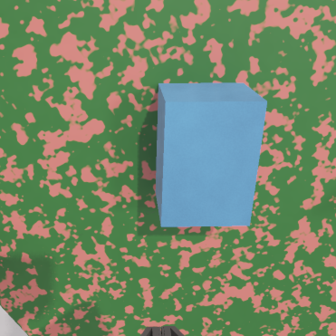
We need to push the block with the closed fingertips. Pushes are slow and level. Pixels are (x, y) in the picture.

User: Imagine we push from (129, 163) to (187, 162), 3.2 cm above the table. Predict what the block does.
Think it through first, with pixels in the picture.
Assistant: In the picture, it goes mostly right.
The center of mass is at (203, 153). Projected to the push's height, it's at (208, 163).
The push's line passes through the center of mass.
Pushing right, through the center of mass, slides it with almost no turn.
Answer: It slides along with almost no turn.
